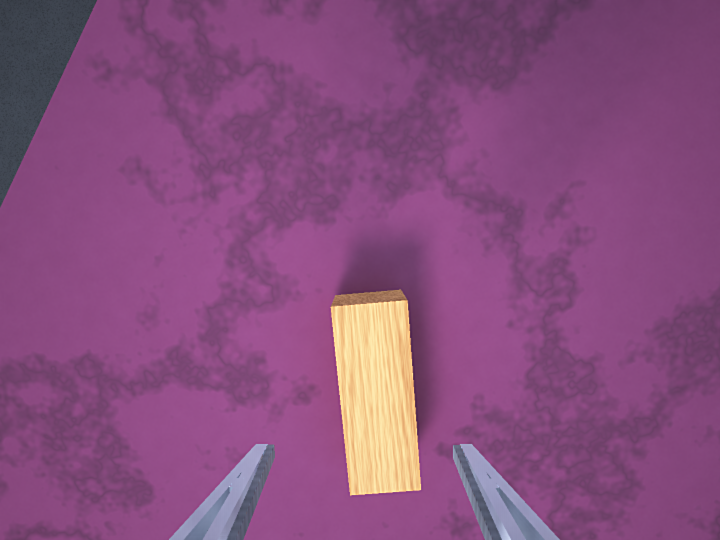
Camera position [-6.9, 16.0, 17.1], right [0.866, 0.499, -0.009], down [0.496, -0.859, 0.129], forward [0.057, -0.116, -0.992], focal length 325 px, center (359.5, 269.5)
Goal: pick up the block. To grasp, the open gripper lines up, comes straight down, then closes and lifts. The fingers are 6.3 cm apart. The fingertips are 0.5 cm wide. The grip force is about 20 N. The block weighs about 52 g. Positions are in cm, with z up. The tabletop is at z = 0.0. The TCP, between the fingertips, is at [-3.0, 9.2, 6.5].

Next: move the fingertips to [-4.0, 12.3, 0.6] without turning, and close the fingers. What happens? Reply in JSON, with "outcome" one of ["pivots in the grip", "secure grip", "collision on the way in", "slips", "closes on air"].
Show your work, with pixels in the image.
Open fingertips: [315, 318] and [436, 317]
Their height above the table: 0.6 cm
Way in: clear.
The fingers overlap it by 2.0 cm from their tips.
Width at the pads: 3.4 cm
Once gripped, the pads press on it head-on.
Weight: about 52 g
Center of mass: [376, 388], 3.5 cm horizontally from the middle of where it's gripped
The pads can hold that.
Answer: {"outcome": "secure grip"}

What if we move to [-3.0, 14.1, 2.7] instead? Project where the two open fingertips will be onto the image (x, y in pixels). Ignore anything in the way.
[347, 309] and [486, 308]

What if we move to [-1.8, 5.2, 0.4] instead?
[288, 442] and [402, 443]
